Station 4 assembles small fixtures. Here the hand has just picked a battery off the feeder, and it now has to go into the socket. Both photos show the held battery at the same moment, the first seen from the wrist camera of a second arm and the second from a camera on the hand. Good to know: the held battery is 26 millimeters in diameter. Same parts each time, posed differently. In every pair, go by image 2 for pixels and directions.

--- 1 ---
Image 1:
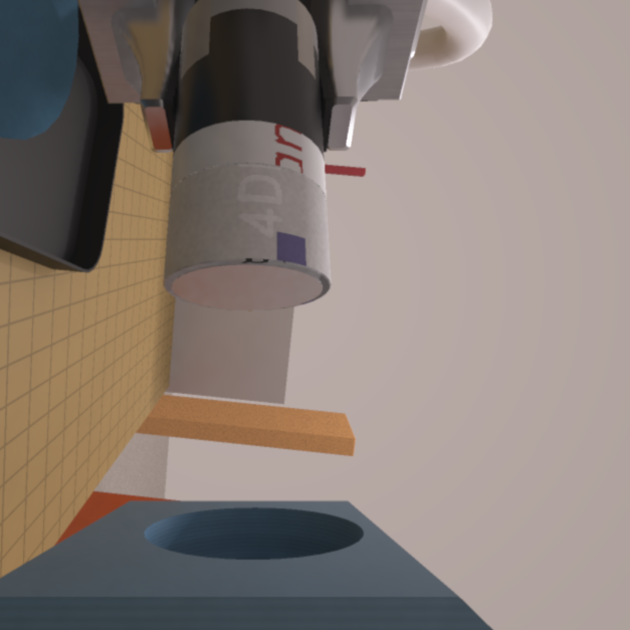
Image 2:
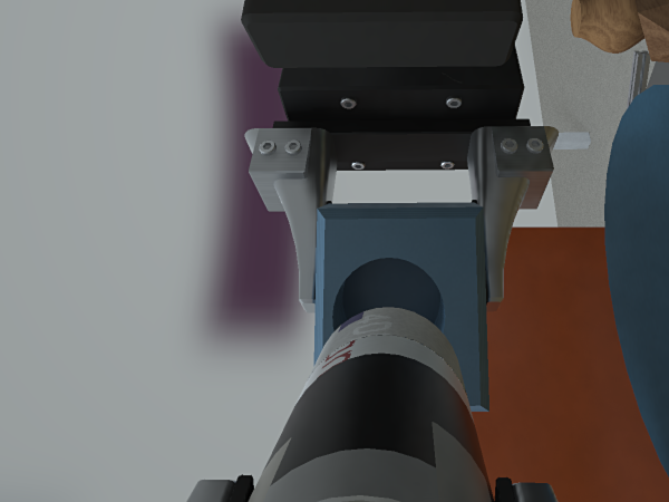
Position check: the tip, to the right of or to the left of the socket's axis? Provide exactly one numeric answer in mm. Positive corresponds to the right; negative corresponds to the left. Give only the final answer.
1.5

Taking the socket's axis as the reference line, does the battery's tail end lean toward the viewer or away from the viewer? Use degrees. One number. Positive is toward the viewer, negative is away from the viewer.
0
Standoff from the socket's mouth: 32.4 mm

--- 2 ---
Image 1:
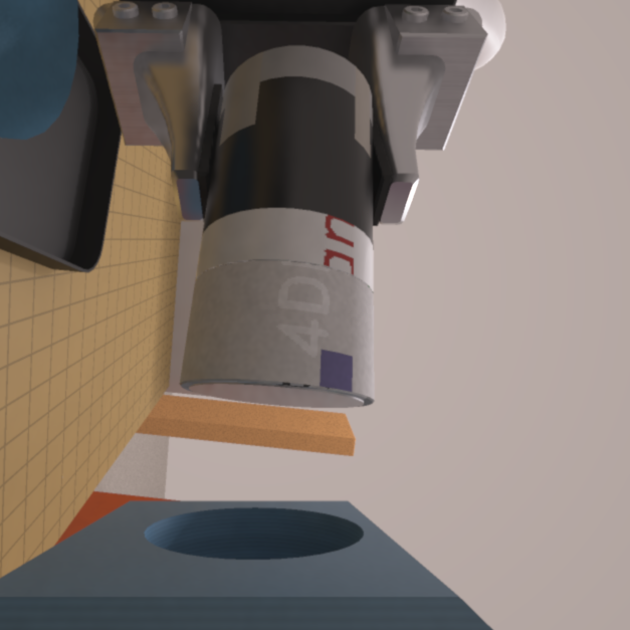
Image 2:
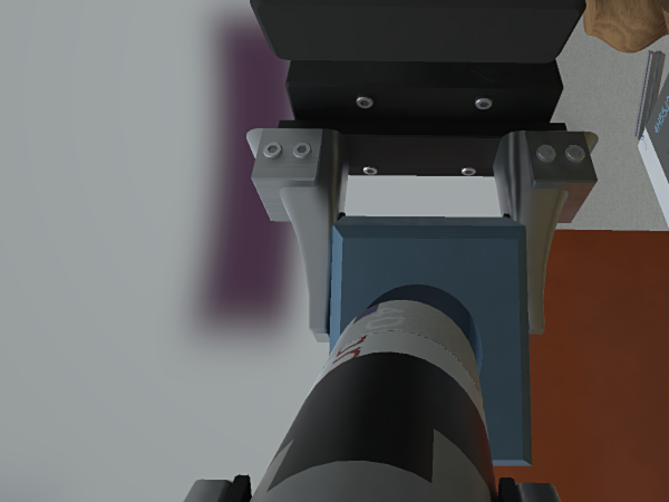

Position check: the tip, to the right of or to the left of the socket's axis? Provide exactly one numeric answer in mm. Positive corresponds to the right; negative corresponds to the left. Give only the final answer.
-2.7

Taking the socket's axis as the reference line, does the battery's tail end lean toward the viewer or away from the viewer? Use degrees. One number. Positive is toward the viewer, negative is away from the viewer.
-2
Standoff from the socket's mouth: 16.0 mm

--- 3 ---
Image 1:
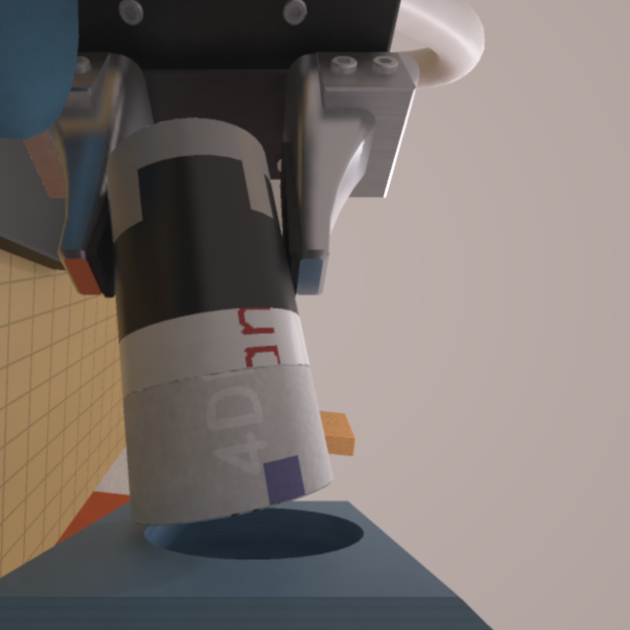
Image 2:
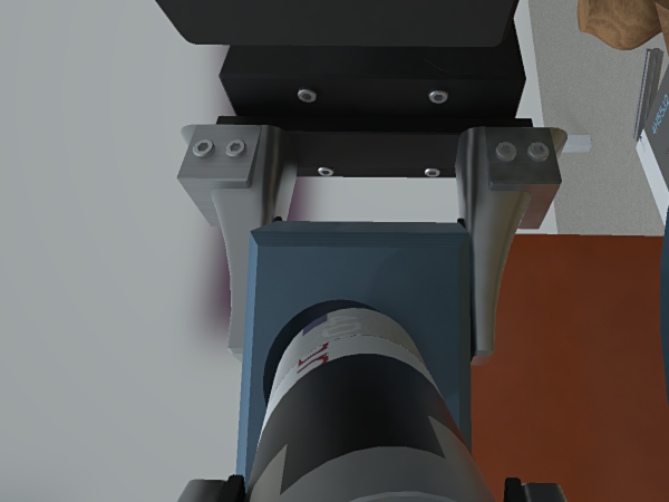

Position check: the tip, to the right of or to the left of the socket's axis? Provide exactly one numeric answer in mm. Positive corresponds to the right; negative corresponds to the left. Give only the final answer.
2.3

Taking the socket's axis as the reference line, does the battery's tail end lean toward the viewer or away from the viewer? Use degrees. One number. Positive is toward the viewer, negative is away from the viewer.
3
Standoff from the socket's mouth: 3.5 mm

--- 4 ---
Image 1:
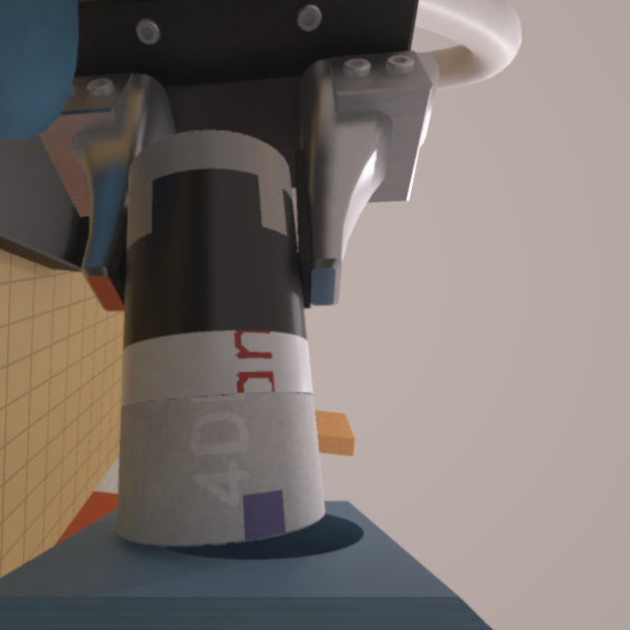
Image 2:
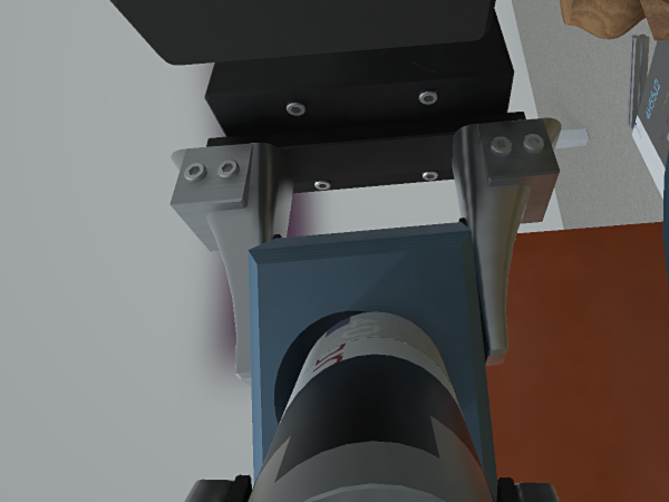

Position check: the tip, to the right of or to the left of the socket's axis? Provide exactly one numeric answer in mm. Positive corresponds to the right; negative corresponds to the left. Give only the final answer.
3.6

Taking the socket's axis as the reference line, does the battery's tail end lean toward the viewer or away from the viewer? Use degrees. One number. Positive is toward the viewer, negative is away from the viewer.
1
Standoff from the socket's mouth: 0.9 mm
